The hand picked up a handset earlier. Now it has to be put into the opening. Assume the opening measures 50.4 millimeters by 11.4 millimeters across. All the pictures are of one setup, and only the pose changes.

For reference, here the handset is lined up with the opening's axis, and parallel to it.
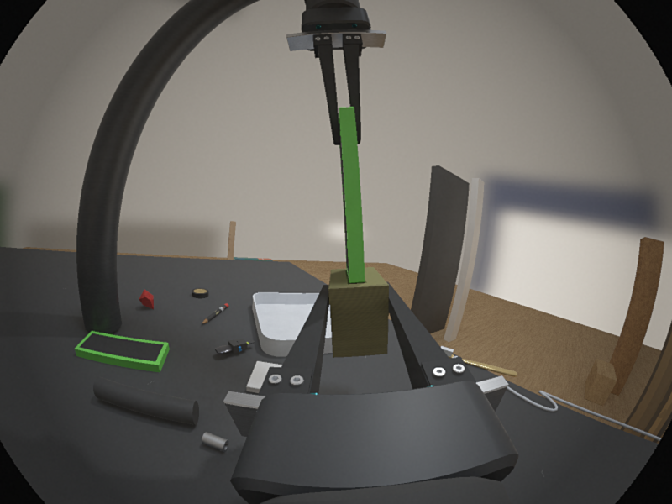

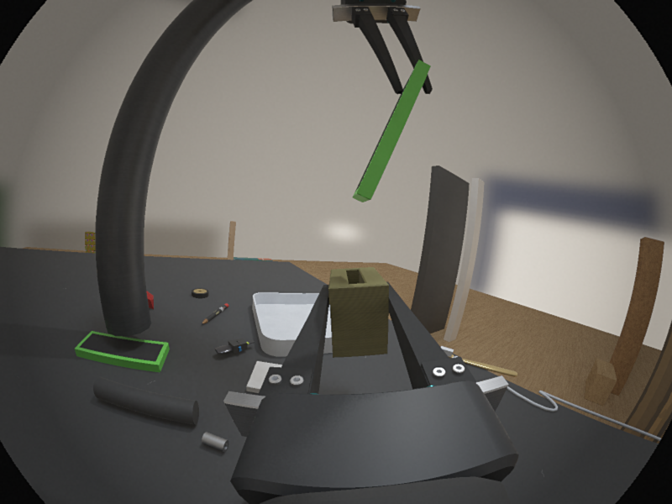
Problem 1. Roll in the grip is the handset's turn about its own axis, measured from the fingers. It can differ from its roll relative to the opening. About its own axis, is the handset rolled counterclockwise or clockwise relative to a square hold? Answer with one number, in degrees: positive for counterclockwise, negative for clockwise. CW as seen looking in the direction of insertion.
-1
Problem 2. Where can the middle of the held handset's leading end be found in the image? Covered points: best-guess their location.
(360,198)
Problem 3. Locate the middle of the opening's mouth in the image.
(354,275)
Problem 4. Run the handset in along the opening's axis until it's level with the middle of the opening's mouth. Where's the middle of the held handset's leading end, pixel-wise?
(363,274)
